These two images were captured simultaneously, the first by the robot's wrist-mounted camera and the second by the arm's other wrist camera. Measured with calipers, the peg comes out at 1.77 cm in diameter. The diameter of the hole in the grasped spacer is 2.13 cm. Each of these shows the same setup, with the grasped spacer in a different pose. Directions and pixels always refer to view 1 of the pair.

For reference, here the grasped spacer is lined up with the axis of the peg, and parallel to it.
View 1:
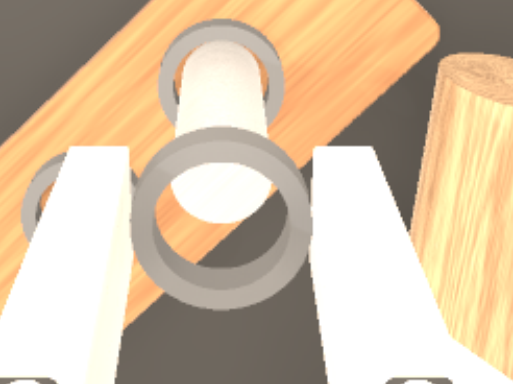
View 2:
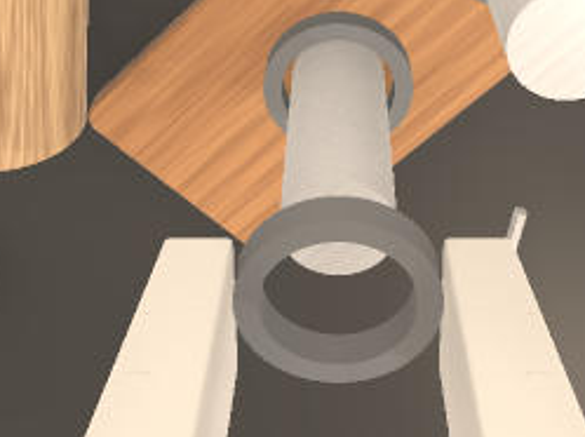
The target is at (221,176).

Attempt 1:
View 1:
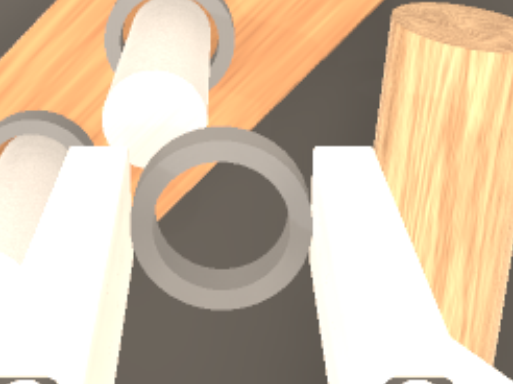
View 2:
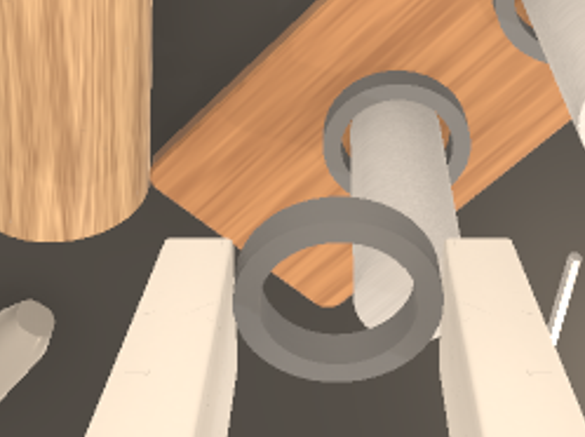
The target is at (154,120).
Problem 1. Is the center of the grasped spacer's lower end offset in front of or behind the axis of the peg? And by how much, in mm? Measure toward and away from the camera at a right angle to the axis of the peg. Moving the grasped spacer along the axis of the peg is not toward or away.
Behind, 10 mm
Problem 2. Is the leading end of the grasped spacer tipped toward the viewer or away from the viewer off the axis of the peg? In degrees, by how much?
0 deg
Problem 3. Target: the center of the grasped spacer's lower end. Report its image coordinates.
(221,208)
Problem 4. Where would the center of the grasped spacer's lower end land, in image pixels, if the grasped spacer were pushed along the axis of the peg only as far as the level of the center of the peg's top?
(221,183)

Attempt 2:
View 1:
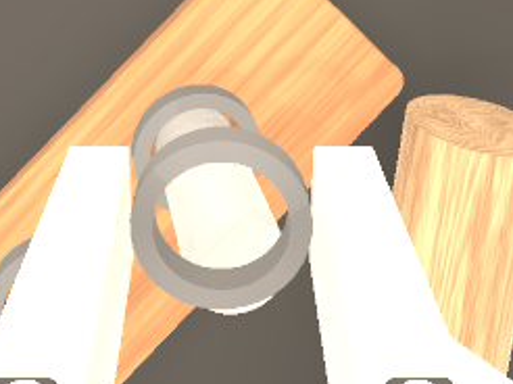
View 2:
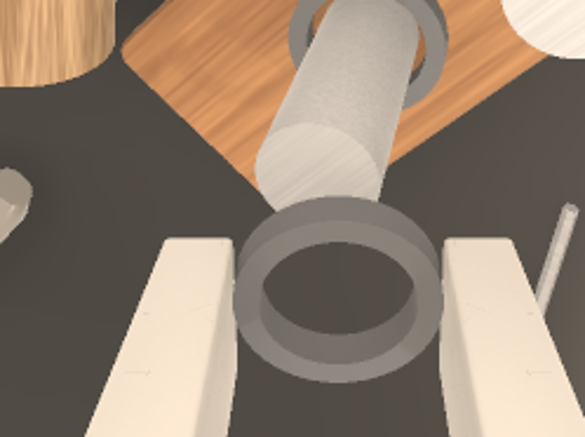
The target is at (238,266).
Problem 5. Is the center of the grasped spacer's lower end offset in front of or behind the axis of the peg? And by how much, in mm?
In front, 14 mm
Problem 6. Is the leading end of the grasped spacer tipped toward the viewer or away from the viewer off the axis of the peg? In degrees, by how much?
Away, 4 deg
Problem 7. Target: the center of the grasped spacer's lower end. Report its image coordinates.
(221,208)
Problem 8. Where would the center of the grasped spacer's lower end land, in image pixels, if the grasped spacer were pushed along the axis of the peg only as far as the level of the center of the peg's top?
(216,196)

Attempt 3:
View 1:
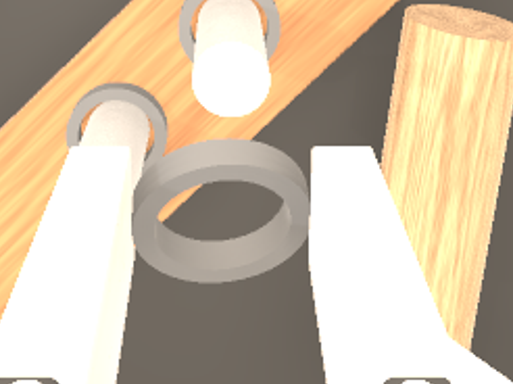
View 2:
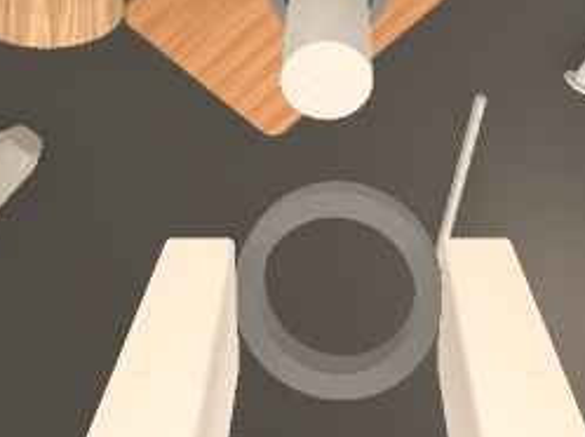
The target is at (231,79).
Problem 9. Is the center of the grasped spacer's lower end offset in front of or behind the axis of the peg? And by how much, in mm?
0 mm
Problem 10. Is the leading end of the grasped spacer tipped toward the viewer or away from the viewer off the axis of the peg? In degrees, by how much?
Toward, 23 deg
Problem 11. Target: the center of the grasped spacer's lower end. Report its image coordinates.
(219,198)
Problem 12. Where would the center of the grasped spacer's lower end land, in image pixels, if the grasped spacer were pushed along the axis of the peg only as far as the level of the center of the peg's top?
(220,81)

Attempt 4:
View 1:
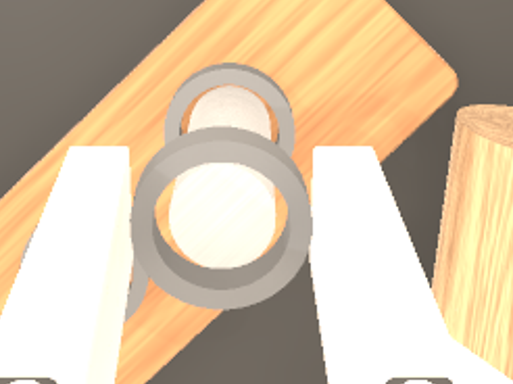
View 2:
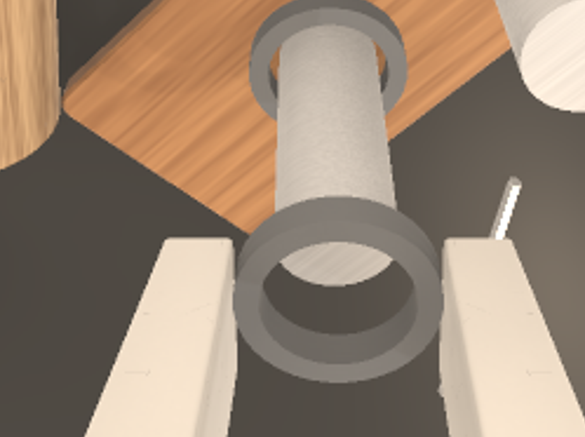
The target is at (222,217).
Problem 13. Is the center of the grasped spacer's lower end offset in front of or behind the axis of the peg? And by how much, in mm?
In front, 3 mm
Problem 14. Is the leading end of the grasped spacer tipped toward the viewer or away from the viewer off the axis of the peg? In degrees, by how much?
Toward, 6 deg
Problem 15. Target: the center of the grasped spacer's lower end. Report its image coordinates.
(221,208)
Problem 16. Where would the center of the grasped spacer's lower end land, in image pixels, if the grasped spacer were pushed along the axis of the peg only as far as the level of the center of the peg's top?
(222,198)

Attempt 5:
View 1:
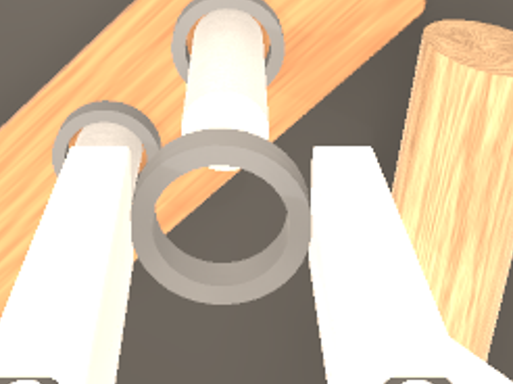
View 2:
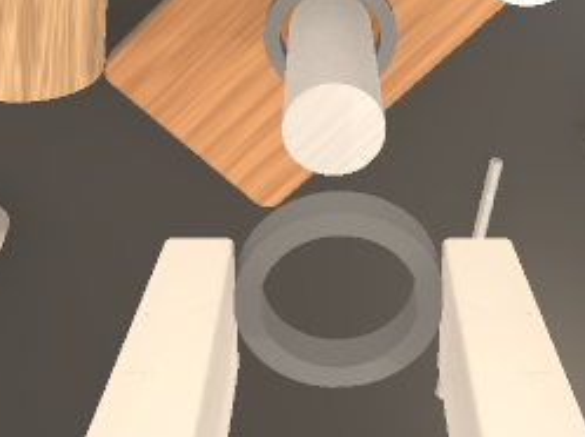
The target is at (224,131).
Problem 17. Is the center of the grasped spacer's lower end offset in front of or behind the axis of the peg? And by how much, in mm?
In front, 5 mm
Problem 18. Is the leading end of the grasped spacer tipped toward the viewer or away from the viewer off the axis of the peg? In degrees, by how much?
0 deg
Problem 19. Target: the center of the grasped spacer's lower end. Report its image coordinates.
(221,206)
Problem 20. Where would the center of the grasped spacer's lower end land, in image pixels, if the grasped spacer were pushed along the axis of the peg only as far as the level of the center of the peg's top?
(225,108)
